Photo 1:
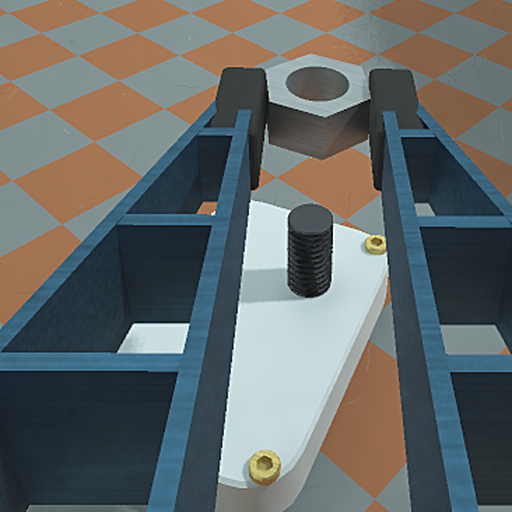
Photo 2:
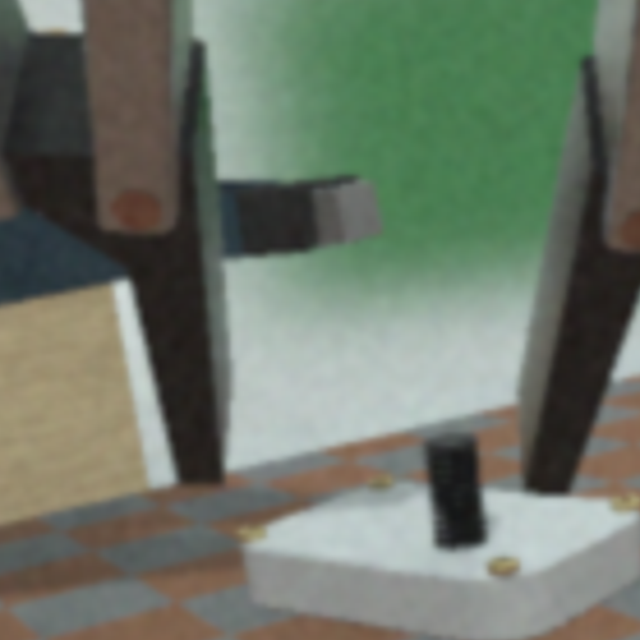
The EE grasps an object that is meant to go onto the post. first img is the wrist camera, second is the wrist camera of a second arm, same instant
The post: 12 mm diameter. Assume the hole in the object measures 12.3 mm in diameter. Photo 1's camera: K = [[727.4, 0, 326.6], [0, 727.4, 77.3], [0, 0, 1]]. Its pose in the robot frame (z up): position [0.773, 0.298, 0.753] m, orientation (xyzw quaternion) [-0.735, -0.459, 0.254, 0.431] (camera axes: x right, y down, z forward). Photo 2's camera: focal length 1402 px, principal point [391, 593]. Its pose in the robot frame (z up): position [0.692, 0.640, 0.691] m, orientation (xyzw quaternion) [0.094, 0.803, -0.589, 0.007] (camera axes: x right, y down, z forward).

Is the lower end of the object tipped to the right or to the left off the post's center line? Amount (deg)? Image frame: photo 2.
3° right

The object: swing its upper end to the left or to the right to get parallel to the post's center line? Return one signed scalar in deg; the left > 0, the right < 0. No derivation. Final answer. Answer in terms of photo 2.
-3

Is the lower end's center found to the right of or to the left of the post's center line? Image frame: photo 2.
left

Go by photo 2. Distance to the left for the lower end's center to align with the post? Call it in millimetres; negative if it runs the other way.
-19.3

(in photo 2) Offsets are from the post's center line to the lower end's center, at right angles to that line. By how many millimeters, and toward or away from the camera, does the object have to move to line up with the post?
5.9 mm toward the camera.

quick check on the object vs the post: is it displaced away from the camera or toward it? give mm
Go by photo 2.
away from the camera, 5.9 mm
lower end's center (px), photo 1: [315, 125]
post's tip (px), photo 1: [310, 217]
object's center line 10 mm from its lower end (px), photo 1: [317, 84]
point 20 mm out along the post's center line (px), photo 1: [311, 153]
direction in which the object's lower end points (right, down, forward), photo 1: [-0.05, 0.84, 0.54]
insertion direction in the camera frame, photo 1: [-0.02, 0.87, 0.50]
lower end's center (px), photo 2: [329, 243]
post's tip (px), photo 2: [449, 438]
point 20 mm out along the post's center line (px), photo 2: [438, 341]
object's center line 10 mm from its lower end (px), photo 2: [319, 192]
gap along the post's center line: 41.3 mm
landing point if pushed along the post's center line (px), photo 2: [356, 444]
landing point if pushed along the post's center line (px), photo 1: [312, 276]

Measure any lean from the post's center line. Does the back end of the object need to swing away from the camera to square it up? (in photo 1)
Yes

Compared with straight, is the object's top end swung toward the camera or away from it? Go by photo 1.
The top end is swung toward the camera.
